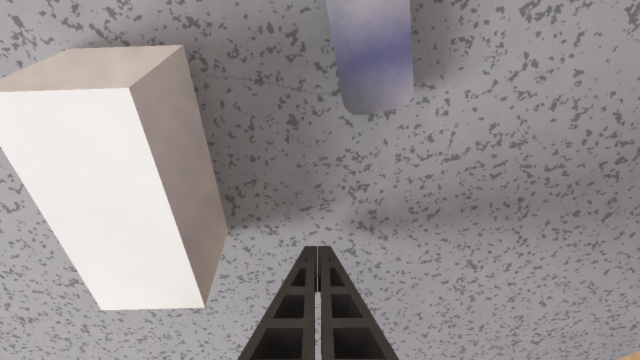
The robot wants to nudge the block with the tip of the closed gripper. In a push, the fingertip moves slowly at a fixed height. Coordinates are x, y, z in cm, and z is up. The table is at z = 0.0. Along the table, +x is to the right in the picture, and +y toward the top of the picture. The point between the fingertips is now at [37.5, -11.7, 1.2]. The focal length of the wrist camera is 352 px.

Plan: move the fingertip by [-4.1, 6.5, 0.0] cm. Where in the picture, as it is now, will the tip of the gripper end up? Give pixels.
[163, 81]

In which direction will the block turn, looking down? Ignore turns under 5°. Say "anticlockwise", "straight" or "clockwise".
anticlockwise

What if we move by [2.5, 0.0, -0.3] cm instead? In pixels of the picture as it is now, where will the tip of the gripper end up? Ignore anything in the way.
[382, 247]

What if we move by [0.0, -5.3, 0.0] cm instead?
[318, 336]

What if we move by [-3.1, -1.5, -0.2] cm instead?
[239, 276]

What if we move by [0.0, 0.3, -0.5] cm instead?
[317, 238]

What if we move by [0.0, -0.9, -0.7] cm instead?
[317, 256]

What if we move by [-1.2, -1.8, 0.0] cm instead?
[287, 285]
